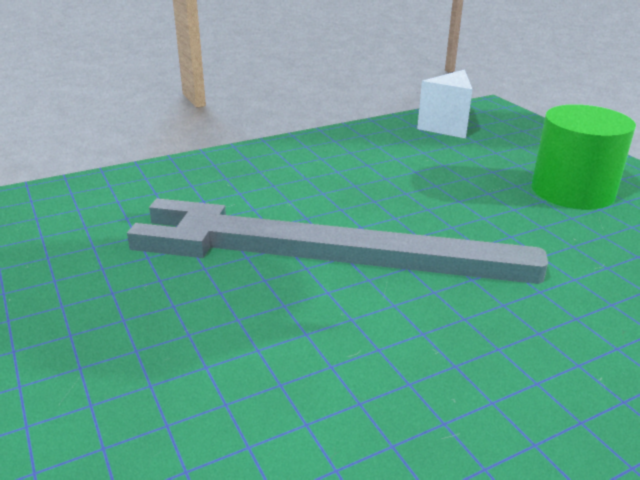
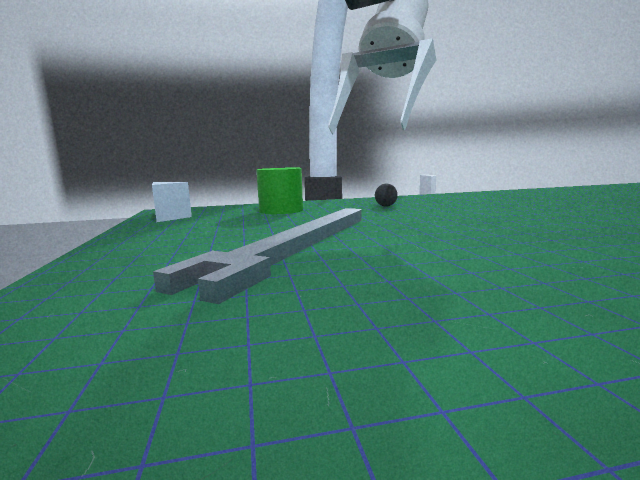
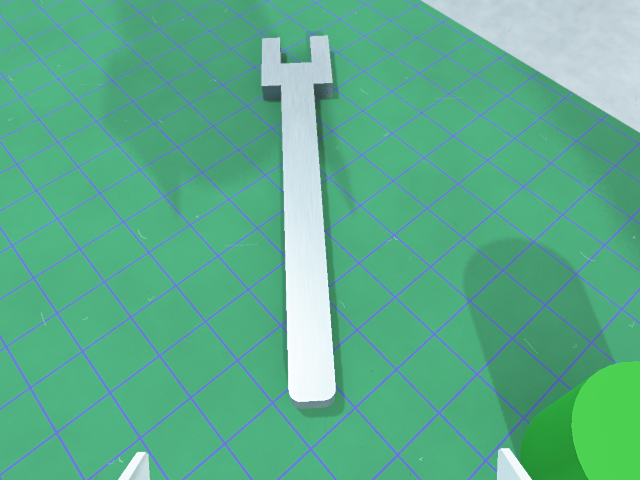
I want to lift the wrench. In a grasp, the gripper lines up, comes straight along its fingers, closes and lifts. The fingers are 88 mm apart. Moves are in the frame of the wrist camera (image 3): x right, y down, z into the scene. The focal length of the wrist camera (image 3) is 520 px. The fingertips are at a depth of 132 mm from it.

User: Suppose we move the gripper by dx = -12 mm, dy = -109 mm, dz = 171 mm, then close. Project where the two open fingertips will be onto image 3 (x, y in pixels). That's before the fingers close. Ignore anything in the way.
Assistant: (225, 156) and (376, 154)

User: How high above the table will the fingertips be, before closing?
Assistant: 13 mm

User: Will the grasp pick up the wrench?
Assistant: Yes

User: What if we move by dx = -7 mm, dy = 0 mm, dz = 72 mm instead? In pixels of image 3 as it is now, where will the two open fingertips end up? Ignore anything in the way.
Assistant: (192, 393) and (416, 390)

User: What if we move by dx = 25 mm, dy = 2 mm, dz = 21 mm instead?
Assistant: (259, 449) and (558, 446)

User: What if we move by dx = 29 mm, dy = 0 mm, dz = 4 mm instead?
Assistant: (265, 470) and (603, 466)

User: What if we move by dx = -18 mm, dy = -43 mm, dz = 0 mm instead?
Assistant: (80, 308) and (427, 304)
